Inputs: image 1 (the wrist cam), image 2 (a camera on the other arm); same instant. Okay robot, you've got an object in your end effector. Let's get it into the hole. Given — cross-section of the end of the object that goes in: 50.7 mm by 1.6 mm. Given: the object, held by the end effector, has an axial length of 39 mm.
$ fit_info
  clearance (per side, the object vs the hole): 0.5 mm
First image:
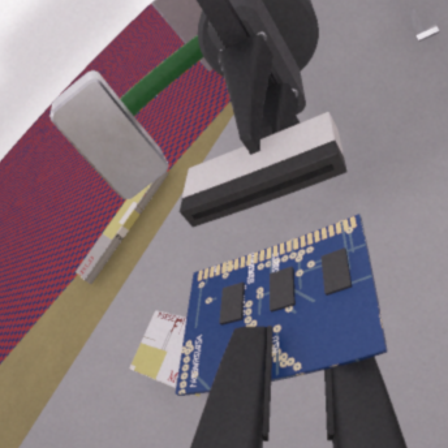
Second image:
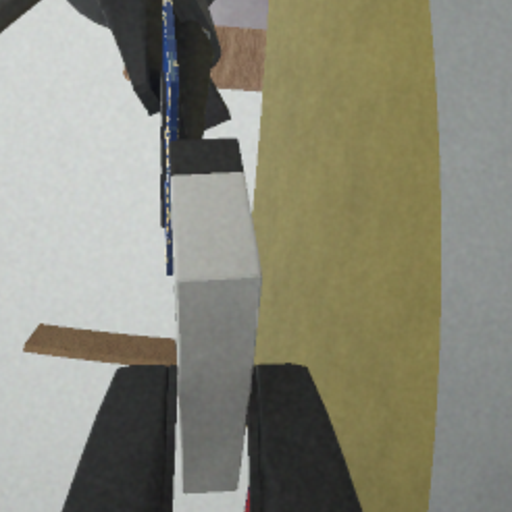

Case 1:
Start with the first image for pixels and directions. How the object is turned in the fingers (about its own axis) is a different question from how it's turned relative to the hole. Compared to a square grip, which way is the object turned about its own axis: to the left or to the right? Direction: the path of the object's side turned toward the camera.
Left
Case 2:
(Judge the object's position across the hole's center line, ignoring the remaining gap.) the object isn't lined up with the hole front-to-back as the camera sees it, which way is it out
forward, toward the camera
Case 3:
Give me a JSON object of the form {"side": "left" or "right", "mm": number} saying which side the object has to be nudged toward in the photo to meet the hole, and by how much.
{"side": "left", "mm": 3.9}
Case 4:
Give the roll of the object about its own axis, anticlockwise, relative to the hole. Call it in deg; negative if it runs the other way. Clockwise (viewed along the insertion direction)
2
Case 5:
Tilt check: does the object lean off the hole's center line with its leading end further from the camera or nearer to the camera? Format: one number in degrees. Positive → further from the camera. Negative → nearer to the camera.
0
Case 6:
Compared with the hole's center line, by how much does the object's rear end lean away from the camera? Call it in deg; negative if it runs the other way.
0
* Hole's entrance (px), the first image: (259, 194)
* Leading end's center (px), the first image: (272, 248)
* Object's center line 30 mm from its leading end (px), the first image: (272, 346)
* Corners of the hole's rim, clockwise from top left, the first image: (190, 215), (331, 163), (335, 169), (195, 220)
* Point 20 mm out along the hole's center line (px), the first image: (258, 240)
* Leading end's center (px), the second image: (172, 190)
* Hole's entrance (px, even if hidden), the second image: (203, 281)
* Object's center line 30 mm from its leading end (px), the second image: (167, 101)
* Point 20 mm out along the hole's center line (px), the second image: (195, 195)
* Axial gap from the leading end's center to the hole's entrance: 28.6 mm
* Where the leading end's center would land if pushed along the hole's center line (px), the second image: (177, 307)
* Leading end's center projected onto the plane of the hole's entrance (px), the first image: (271, 179)
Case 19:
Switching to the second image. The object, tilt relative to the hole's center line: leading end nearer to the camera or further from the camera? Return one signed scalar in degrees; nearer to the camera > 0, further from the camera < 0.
0
